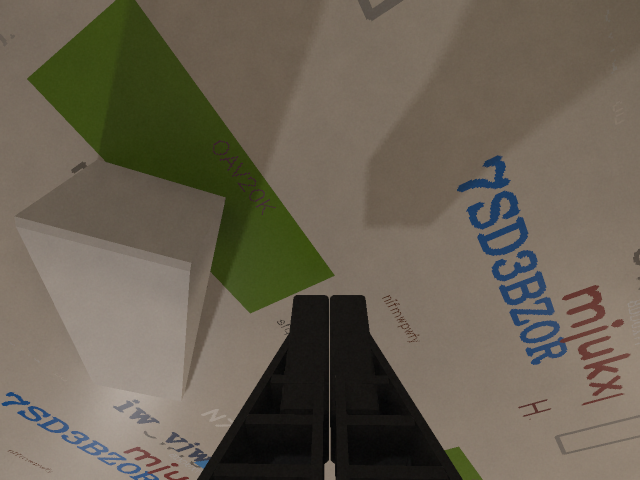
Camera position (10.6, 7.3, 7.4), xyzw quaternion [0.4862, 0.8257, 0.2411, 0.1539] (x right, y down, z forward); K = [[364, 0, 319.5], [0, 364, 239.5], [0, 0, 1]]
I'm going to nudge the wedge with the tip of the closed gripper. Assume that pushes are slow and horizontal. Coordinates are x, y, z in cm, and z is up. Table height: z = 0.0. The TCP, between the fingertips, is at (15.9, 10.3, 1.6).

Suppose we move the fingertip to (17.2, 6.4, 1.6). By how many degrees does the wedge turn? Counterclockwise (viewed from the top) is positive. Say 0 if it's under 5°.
23
